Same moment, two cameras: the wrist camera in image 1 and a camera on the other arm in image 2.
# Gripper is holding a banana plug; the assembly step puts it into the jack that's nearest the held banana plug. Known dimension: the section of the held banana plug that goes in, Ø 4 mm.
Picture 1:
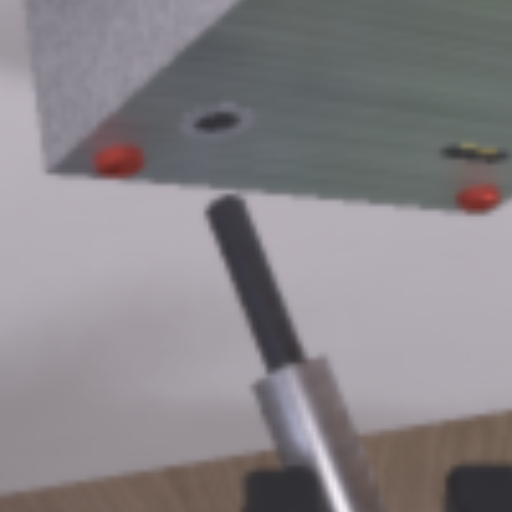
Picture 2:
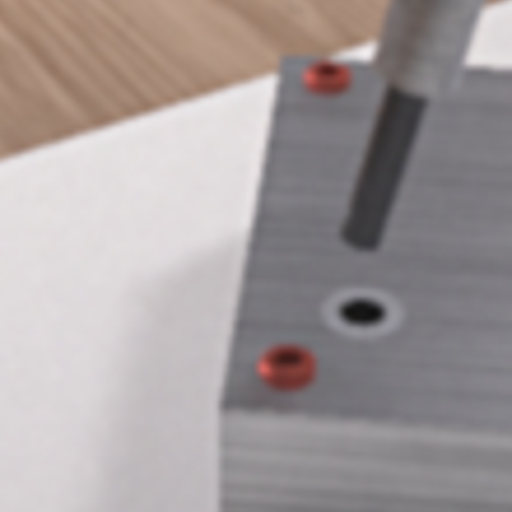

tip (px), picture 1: (221,200)
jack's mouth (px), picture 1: (217,122)
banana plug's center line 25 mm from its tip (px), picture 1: (316,441)
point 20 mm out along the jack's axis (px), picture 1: (248,315)
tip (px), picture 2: (359,243)
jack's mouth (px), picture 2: (362,312)
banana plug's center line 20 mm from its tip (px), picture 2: (420,52)
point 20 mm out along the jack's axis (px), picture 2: (368,124)
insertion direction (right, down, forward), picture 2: [0.02, 0.88, 0.48]
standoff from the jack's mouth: 8 mm
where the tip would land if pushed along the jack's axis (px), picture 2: (356,316)
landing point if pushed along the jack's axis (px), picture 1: (209,124)
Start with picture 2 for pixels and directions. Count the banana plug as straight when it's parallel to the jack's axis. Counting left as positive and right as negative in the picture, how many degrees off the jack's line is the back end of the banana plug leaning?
-13.6°
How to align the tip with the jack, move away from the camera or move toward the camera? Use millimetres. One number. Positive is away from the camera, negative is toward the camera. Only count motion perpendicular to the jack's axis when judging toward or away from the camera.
1
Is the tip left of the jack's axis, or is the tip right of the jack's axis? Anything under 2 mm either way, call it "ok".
ok
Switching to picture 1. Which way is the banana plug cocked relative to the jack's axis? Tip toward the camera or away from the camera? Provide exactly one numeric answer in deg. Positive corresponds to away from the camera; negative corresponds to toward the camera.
-6.3
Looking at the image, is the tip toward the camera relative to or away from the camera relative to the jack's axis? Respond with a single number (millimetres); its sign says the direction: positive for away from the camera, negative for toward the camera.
0
